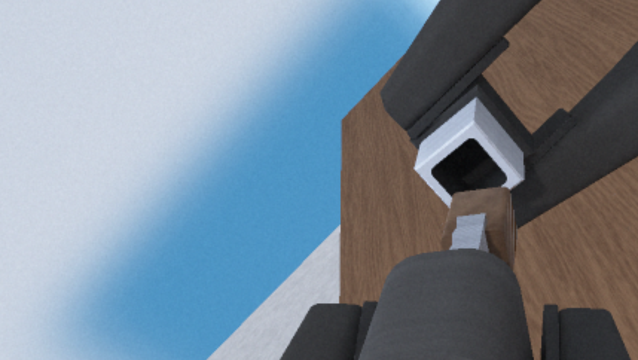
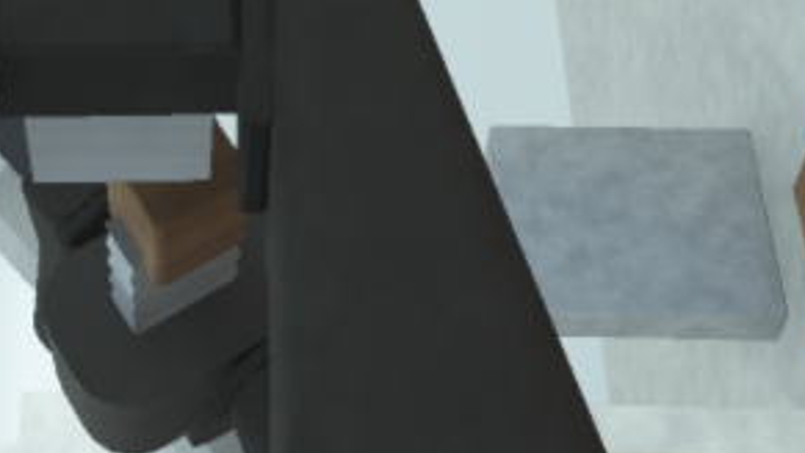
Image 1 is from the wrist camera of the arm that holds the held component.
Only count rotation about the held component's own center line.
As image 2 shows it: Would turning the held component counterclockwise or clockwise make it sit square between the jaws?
Counterclockwise
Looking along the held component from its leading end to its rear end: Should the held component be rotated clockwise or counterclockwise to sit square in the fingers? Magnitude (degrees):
Counterclockwise, 11 degrees
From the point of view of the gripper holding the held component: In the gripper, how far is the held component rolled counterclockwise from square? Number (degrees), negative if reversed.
+11
